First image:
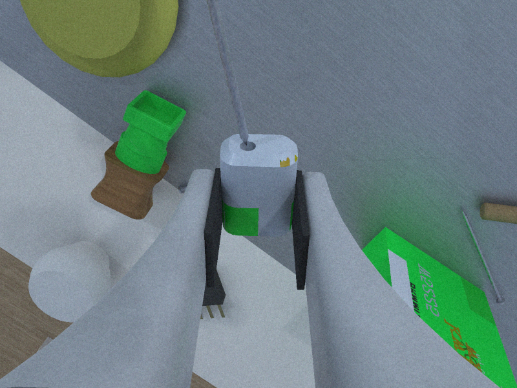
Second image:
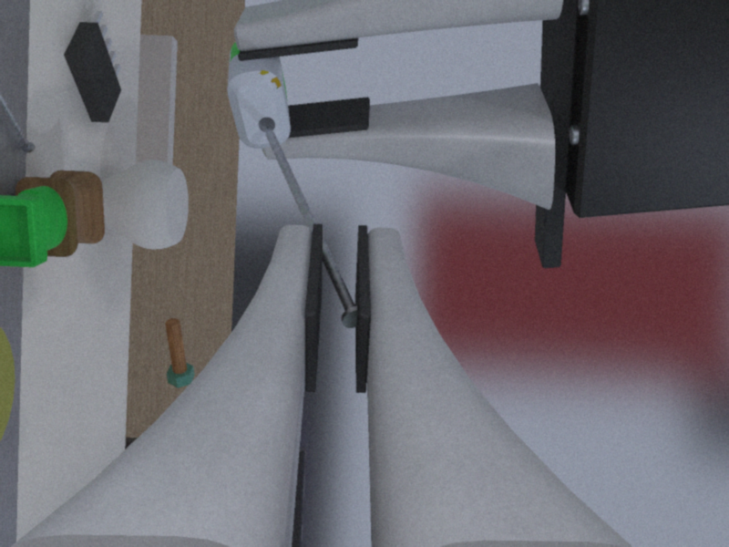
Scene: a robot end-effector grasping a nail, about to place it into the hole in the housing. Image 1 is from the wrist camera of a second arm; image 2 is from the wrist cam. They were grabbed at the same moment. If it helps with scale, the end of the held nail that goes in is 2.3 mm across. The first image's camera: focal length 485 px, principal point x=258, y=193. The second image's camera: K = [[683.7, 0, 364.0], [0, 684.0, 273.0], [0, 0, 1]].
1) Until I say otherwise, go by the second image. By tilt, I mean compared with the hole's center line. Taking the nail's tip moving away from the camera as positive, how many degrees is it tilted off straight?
-7°
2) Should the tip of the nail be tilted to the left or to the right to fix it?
The tip should be tilted to the right.
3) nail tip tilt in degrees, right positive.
-13
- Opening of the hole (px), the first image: x=247, y=146
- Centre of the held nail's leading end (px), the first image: x=246, y=145
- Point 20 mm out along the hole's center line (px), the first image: x=248, y=78
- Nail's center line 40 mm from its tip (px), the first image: x=214, y=10
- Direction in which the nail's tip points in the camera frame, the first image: [0.14, 0.60, 0.79]
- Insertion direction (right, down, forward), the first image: [-0.02, 0.75, 0.66]
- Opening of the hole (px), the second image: x=266, y=124
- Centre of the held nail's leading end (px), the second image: x=266, y=126
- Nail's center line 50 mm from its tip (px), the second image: x=324, y=252
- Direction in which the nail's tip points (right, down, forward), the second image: [-0.34, -0.67, 0.66]
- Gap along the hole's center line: 0.2 mm
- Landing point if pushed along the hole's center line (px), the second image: x=266, y=126
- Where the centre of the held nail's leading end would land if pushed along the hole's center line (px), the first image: x=246, y=145
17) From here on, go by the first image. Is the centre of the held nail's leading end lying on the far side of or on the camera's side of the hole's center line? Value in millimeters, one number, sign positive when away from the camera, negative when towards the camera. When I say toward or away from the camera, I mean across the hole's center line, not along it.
0.2
